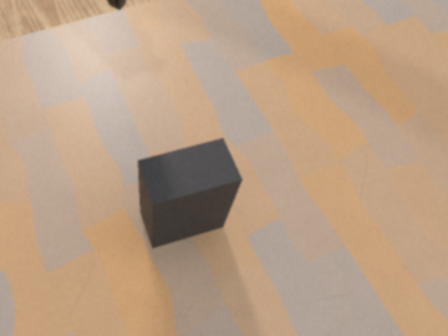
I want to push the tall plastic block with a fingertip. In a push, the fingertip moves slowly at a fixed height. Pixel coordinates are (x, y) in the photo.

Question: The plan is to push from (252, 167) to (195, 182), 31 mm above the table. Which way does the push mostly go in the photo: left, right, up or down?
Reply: left

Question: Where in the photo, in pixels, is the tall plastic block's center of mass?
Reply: (185, 197)

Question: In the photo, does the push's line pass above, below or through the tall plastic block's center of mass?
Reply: Above it

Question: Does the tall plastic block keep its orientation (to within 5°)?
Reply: No
